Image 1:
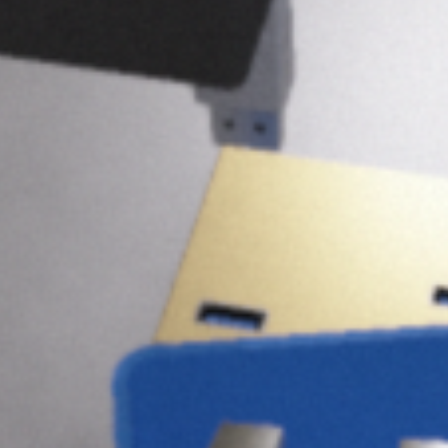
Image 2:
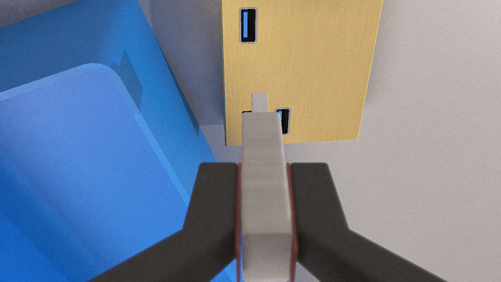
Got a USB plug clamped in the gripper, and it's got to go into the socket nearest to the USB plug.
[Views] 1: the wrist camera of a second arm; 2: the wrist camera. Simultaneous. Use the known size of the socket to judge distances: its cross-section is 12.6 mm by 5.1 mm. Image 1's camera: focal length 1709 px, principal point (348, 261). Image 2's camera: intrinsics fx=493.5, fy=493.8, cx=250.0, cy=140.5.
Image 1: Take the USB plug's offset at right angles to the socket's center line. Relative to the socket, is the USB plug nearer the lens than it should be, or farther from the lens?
Nearer
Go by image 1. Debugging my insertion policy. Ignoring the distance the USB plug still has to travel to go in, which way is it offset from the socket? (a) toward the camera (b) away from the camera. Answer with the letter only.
a
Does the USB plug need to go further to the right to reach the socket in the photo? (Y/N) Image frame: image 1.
N
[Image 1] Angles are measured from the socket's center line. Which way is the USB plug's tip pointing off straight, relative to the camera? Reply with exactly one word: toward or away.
away
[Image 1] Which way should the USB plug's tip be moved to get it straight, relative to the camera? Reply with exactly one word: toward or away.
toward
